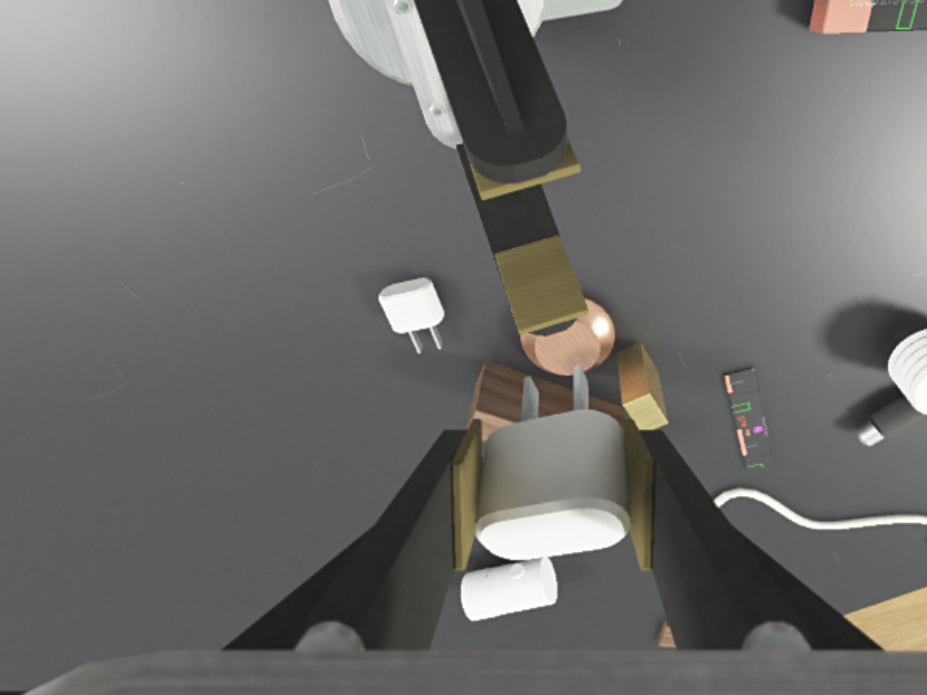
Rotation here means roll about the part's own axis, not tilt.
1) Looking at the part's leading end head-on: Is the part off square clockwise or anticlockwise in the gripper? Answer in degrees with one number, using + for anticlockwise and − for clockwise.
-19.5

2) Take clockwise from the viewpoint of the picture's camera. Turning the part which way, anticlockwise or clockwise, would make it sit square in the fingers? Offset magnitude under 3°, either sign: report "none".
clockwise
